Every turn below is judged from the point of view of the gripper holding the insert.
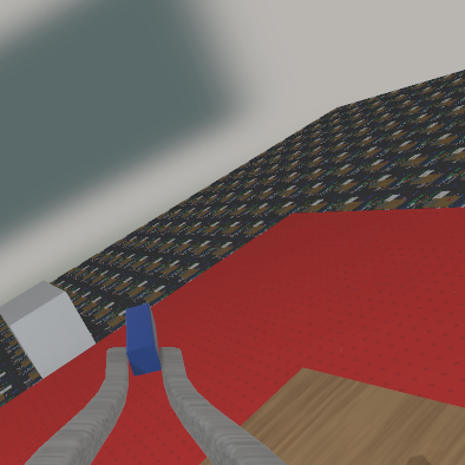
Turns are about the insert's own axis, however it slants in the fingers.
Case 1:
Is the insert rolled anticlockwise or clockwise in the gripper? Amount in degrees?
16° anticlockwise
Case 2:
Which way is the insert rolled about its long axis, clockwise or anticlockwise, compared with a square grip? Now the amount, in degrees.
16° anticlockwise
